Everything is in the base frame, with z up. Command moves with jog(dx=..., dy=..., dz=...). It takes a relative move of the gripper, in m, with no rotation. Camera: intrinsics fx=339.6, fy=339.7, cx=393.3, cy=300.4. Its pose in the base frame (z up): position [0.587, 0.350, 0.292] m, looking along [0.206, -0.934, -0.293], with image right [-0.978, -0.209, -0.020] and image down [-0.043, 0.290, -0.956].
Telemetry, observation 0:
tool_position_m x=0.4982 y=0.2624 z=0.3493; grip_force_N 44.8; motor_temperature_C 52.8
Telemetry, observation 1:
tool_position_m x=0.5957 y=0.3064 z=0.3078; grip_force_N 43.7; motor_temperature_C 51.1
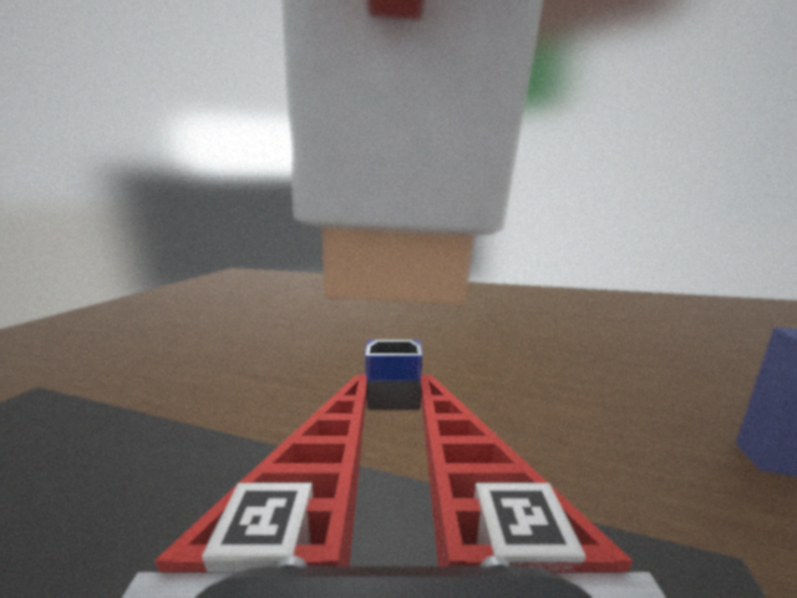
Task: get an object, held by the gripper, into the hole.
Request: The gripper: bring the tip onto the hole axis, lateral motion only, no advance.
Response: jog(dx=0.0155, dy=-0.0716, dz=-0.0004)
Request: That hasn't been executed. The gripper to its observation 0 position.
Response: jog(dx=-0.0975, dy=-0.0440, dz=0.0415)
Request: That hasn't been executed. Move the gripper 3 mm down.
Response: jog(dx=0.0000, dy=0.0000, dz=-0.0030)
